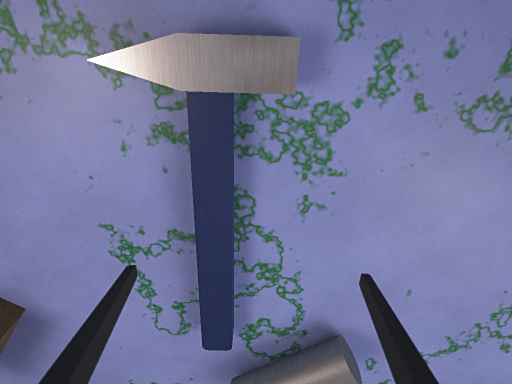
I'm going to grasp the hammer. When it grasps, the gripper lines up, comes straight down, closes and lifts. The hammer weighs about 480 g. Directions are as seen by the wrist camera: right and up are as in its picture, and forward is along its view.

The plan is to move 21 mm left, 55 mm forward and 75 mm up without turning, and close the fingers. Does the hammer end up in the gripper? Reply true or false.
true

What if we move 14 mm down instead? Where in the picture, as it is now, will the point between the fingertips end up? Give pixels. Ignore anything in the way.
[248, 308]

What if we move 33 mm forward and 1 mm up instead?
[250, 255]

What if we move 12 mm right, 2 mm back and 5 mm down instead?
[278, 289]

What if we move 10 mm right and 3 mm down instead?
[274, 283]

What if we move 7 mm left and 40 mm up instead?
[230, 172]

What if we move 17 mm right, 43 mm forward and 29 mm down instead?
[283, 307]

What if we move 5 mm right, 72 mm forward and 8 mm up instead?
[258, 231]
